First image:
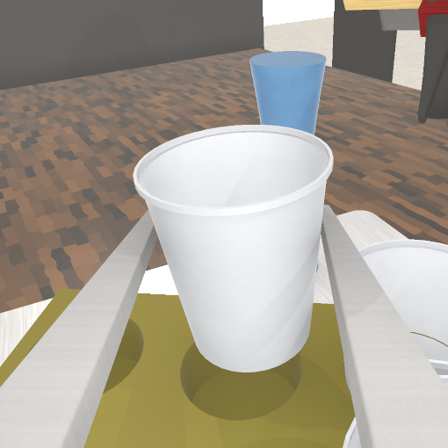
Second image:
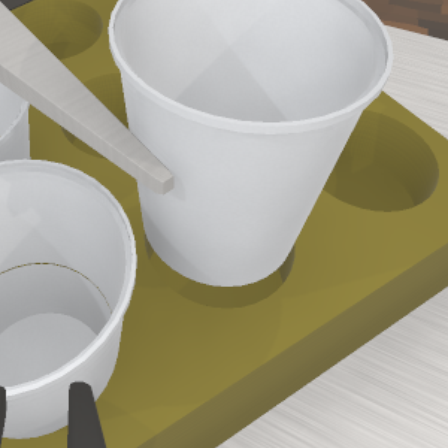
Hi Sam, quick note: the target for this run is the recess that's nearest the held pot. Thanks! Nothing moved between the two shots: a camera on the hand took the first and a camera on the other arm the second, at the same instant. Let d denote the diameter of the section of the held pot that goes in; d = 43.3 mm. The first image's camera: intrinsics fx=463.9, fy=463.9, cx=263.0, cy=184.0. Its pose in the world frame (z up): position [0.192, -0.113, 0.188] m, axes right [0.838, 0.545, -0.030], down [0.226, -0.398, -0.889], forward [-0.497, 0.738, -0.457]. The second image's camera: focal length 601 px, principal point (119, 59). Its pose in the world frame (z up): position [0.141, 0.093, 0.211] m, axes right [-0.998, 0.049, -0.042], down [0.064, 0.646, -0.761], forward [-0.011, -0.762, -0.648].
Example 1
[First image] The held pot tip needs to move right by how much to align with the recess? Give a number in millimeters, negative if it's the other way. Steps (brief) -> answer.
Leading end at (252, 324), recess at (241, 365)
Gap along the axis ≈ 17.6 mm
Pushed straight in, it lands at (253, 358)
Its miss has a component of 12.8 px right
Scale that way ≈ 2.59 px/mm
Offset = 12.8 / 2.59 = 4.9 mm
Answer: -4.9
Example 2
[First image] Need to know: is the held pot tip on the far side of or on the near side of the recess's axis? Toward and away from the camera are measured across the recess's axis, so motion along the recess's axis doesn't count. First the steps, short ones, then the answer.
The first image: leading end at (252, 324), recess at (241, 365)
The second image: leading end at (217, 217), recess at (218, 236)
Let g be the gap along the axis, d the offset away from the first image's camera, and s the offset to the right in the first image
s ≈ 5.0 mm
In the first image it looks 13.6 mm out along the axis: 0.67 g + 0.75 d - 0.01 s = 13.6
In the second image it looks 5.2 mm out along the axis: 0.55 g - 0.5 d - 0.67 s = 5.2
Solving: g = 17.7 mm, d = 2.4 mm
Answer: far side
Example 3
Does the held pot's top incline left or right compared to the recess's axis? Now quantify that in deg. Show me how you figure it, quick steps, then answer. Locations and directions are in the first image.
Leading end at (252, 324)
50 mm back along its center line: (239, 209)
If it were straight, that would be at (245, 208)
The difference has a component of 6.5 px left
At about 3.09 px/mm, that's 6.5 / 3.09 = 2.1 mm
Its top leans asin(2.1 / 50) = 2° that way, so its leading end points right
Answer: 2° left
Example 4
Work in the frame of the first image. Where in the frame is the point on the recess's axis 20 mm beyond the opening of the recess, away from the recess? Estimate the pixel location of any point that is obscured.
(238, 326)
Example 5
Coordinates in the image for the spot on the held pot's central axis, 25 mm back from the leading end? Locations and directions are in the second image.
(226, 159)
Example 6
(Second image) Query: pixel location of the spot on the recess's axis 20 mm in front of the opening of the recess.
(223, 197)
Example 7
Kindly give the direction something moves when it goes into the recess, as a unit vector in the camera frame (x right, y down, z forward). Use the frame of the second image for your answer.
[0.04, 0.76, 0.65]
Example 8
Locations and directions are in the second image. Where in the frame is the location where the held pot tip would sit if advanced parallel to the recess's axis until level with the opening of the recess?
(213, 251)
